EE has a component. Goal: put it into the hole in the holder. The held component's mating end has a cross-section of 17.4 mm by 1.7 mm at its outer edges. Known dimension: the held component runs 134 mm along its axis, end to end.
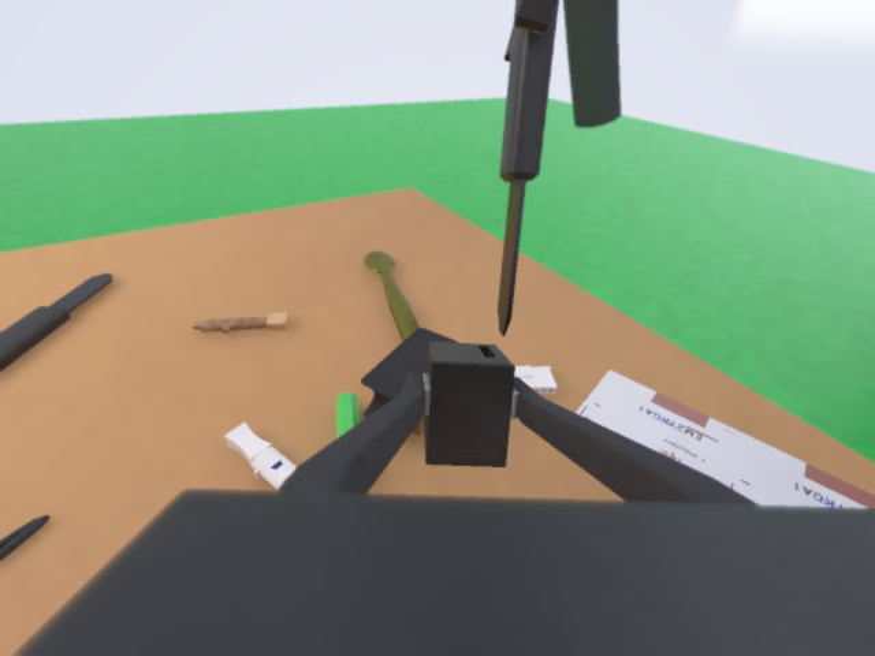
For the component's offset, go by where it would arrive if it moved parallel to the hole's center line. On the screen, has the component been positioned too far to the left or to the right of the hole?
It has been positioned too far to the right.
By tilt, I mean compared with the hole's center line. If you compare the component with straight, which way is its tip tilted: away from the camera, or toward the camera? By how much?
Away from the camera, 6 degrees
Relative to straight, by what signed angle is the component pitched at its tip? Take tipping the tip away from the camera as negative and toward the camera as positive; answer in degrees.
-6°
